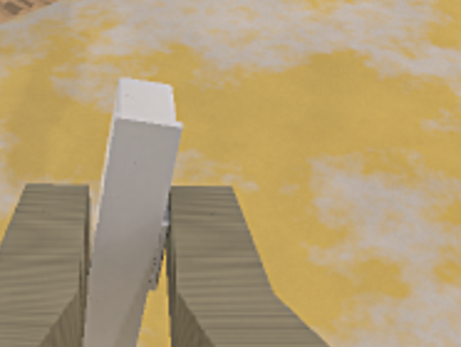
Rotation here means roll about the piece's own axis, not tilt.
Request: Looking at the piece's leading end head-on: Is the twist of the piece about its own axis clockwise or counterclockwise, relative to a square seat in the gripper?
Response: counterclockwise
